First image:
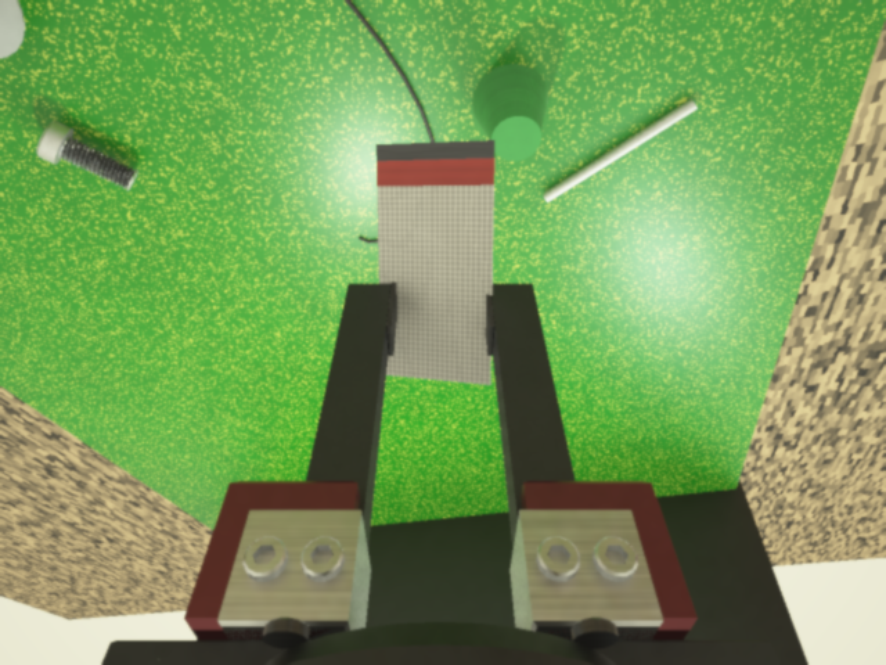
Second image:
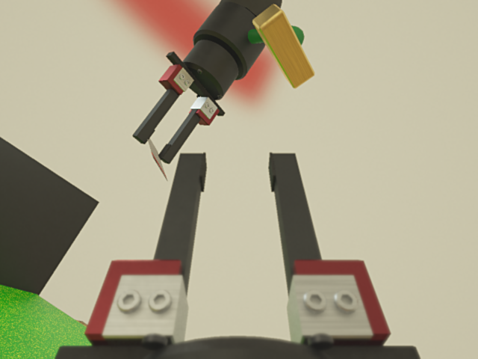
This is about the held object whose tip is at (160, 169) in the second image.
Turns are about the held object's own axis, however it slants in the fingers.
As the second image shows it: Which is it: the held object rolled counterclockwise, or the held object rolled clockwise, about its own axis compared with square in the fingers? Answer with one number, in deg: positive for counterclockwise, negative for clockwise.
-18
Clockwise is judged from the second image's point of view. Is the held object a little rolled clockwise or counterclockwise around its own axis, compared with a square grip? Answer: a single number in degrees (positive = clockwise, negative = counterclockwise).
18
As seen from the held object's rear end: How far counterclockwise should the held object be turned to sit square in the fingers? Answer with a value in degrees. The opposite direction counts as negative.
-18
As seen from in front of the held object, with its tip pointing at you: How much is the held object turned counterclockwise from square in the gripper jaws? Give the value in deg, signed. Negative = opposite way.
-18
